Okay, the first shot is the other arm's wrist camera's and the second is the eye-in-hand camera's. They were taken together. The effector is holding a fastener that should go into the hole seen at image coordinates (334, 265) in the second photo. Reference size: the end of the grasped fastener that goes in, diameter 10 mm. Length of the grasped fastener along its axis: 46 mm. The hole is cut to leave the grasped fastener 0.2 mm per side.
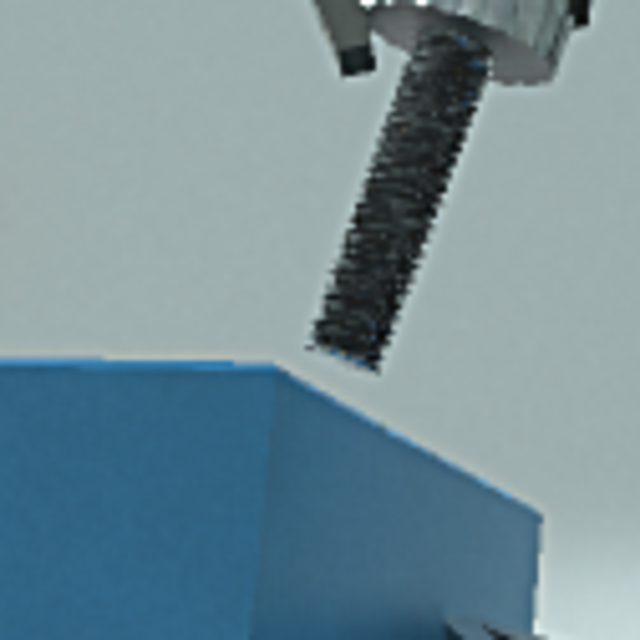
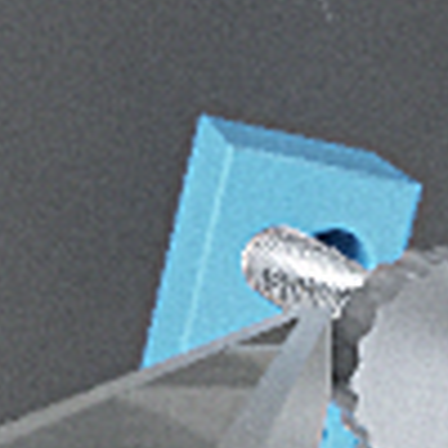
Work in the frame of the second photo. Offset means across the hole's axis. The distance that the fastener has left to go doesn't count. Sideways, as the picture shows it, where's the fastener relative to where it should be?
Too far left
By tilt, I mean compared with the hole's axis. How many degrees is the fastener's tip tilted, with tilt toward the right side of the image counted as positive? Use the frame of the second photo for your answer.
-15°
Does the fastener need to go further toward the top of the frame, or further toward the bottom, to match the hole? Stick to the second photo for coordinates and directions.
Further toward the bottom
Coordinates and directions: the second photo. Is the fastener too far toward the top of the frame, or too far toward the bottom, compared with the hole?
Too far toward the top
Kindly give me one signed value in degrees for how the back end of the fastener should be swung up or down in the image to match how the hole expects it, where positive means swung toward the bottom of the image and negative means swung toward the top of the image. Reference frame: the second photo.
-4°
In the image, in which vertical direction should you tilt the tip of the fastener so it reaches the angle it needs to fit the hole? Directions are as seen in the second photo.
Down
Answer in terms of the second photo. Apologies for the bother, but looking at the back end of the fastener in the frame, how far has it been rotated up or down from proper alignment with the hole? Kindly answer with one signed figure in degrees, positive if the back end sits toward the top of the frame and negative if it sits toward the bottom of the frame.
-4°
